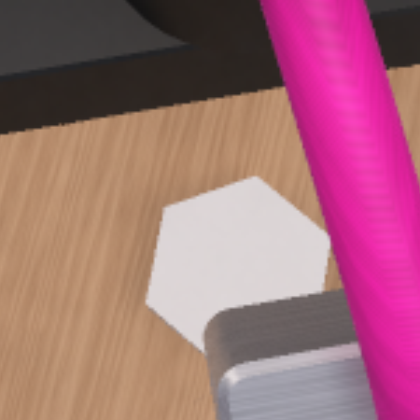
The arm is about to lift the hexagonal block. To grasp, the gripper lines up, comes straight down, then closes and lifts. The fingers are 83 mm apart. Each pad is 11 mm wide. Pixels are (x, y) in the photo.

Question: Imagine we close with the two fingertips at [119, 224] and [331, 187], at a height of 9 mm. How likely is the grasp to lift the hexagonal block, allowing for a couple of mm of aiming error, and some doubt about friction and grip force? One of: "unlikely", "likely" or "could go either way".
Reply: could go either way
